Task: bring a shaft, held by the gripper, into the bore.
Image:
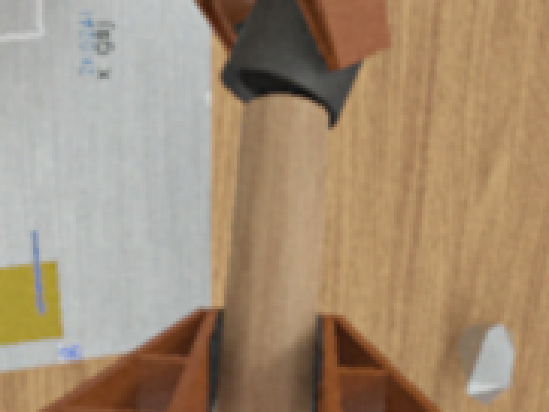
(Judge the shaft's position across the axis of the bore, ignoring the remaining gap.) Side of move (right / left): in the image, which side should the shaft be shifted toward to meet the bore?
Left
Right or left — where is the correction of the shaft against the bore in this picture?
Left
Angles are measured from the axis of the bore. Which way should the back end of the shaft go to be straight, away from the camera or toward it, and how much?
Away from the camera, 10 degrees.
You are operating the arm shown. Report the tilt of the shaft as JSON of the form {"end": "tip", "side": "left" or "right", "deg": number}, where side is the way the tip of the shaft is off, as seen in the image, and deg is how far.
{"end": "tip", "side": "left", "deg": 17}
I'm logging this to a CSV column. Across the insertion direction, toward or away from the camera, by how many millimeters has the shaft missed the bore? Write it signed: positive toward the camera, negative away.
6.5
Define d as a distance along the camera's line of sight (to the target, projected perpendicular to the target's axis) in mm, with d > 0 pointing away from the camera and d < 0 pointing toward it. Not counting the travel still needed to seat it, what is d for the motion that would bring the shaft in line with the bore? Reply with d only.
6.5
